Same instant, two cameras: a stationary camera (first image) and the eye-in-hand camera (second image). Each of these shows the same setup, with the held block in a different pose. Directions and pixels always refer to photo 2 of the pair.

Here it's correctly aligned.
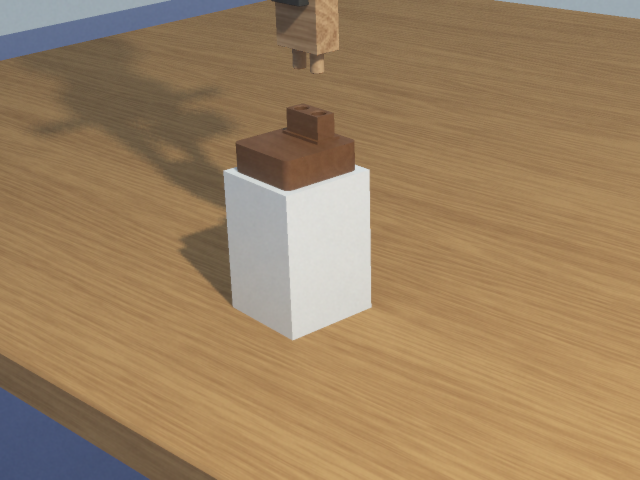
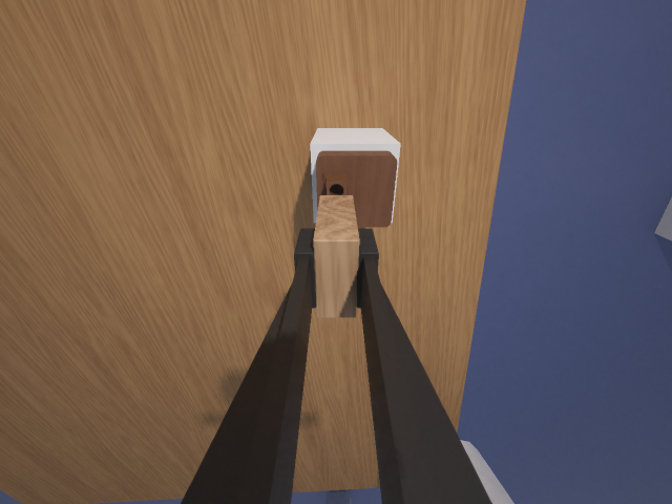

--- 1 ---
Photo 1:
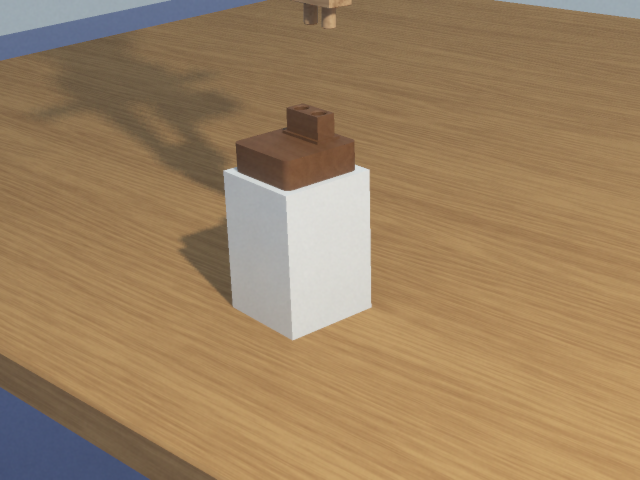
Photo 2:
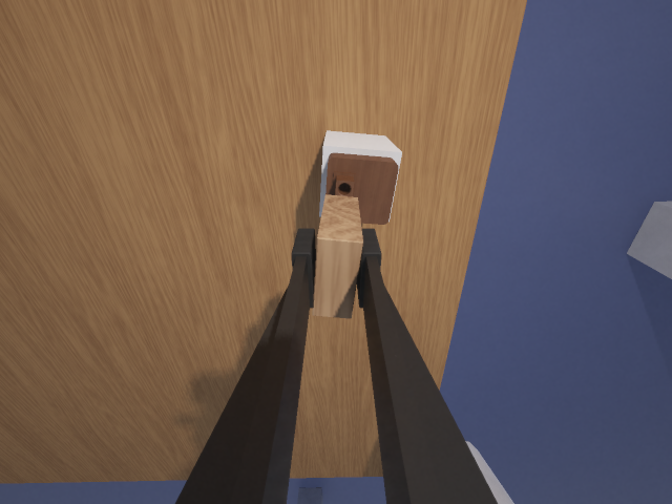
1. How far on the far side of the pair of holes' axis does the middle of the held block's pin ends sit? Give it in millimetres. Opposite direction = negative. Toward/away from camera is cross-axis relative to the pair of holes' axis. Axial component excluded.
-6.8
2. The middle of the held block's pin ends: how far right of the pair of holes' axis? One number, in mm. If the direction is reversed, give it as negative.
-3.6
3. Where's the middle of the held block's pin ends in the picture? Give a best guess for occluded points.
x=338, y=219
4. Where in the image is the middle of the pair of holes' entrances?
x=343, y=200
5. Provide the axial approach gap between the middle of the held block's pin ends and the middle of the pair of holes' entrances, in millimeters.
50.8 mm

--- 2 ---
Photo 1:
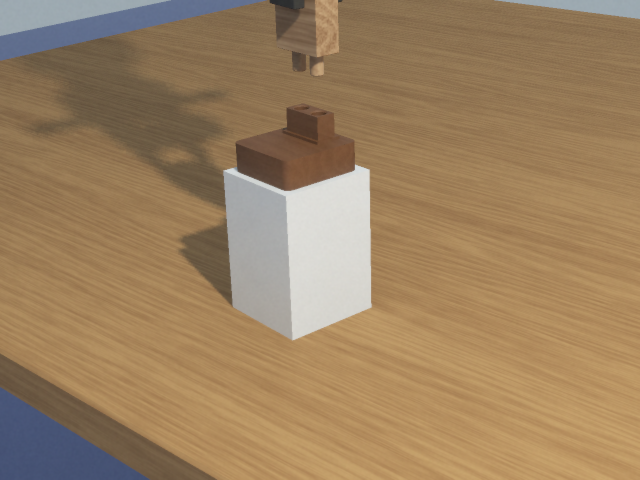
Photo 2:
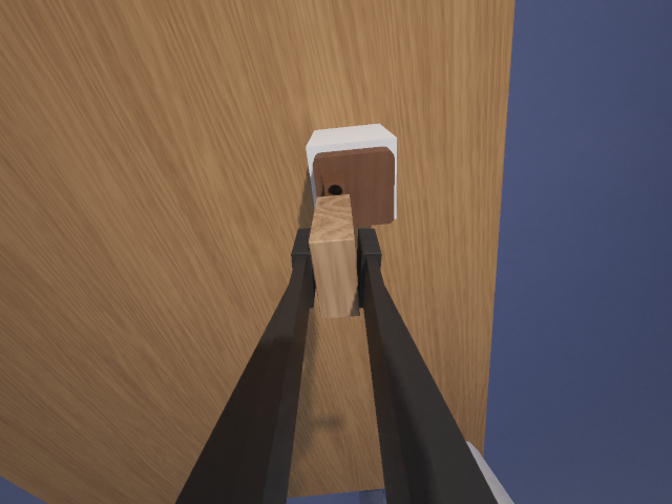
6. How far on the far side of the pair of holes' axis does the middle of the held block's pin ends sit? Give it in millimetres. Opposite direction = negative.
0.0
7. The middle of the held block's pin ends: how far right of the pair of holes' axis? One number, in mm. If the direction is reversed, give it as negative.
0.3
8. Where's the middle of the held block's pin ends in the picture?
x=336, y=218
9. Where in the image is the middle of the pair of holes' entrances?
x=336, y=204
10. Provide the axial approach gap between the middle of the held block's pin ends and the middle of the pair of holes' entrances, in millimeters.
23.0 mm
